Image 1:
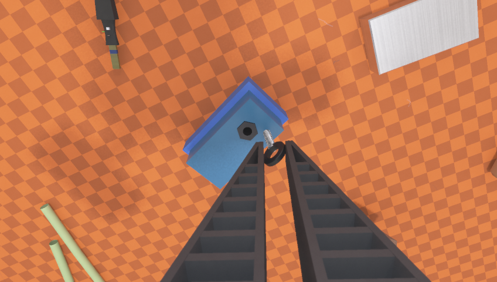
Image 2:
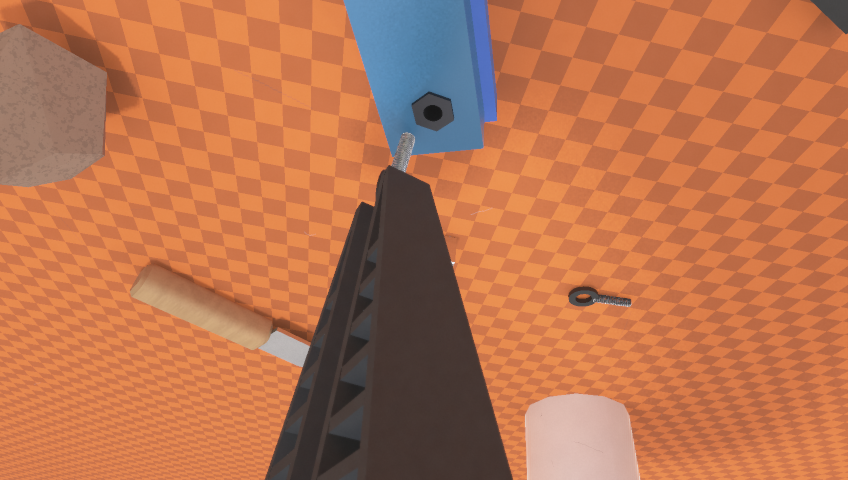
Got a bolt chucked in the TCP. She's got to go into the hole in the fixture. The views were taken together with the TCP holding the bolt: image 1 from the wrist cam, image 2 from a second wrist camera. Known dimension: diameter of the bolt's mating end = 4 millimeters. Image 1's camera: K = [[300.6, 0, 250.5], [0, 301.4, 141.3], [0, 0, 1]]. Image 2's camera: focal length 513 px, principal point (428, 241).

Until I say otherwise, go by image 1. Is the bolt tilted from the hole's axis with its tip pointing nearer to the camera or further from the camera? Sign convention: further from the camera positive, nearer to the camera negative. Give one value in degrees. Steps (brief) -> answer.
If it were straight, the bolt would be seen about 24° from end-on
It's seen about 29° from end-on
Its rear end leans 29 - 24 = 5° further from the camera, so its tip points nearer to the camera
=> -5
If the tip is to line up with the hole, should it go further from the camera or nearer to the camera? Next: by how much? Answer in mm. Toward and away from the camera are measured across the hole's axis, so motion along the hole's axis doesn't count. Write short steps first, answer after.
Image 1: tip at (266, 132), hole at (247, 131)
Image 2: tip at (408, 137), hole at (432, 113)
Let g be the gap along the axis, d the offset away from image 1's camera, and s the offset to the right in image 1
s ≈ 10.0 mm
In image 1 it looks 1.2 mm out along the axis: 0.4 g + 0.91 d - 0.07 s = 1.2
In image 2 it looks 7.1 mm out along the axis: 0.59 g - 0.31 d + 0.75 s = 7.1
Solving: g = 0.3 mm, d = 1.9 mm
=> 1.9 mm nearer
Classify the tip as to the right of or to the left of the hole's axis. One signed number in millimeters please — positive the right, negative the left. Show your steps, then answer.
Tip at (266, 132), hole at (247, 131)
Gap along the axis ≈ 0.3 mm
Pushed straight in, it lands at (266, 132)
Its miss has a component of 18.9 px to the right
Scale that way ≈ 1.9 px/mm
Offset = 18.9 / 1.9 = 9.9 mm
=> +9.9
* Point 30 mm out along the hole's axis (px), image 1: (248, 158)
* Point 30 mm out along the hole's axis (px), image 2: (421, 197)
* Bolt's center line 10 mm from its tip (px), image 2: (399, 163)
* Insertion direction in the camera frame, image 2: [0.08, -0.76, 0.64]
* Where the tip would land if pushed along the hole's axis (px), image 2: (408, 137)
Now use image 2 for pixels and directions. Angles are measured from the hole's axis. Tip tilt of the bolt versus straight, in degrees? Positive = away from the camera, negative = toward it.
-3°
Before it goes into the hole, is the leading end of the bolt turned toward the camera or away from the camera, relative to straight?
toward
